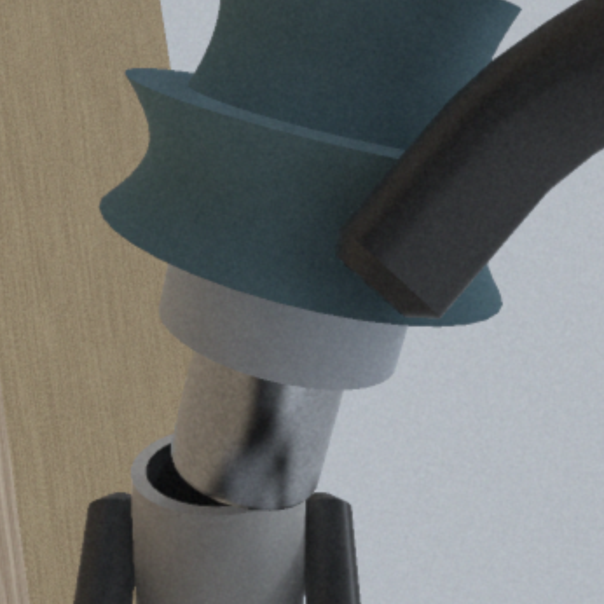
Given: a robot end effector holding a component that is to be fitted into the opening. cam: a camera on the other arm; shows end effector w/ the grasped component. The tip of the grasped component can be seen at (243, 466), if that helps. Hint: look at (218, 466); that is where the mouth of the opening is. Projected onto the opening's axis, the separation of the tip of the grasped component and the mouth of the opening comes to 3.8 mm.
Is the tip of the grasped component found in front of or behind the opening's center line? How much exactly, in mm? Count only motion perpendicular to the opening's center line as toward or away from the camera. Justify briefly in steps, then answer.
Tip at (243, 466), opening at (218, 466)
Gap along the axis ≈ 3.8 mm
Pushed straight in, it lands at (243, 491)
Its miss has a component of 25.6 px toward the viewer
Scale that way ≈ 3.68 px/mm
Offset = 25.6 / 3.68 = 7.0 mm
Answer: 7.0 mm in front
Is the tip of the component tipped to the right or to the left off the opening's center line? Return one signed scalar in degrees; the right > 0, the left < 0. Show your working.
Tip at (243, 466)
50 mm back along its center line: (333, 111)
If it were straight, that would be at (240, 100)
The difference has a component of 91.6 px to the right
At about 8.05 px/mm, that's 91.6 / 8.05 = 11.4 mm
Its back end leans asin(11.4 / 50) = 13° that way, so its tip points to the left
Answer: -13
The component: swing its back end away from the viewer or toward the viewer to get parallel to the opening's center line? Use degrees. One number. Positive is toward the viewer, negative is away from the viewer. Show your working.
If it were straight, the component would be seen about 61° from end-on
It's seen about 60° from end-on
Its back end leans 61 - 60 = 1° toward the viewer, so its tip points away from the viewer
Answer: -1
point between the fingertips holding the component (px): (277, 218)
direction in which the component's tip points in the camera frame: [-0.22, 0.95, 0.23]
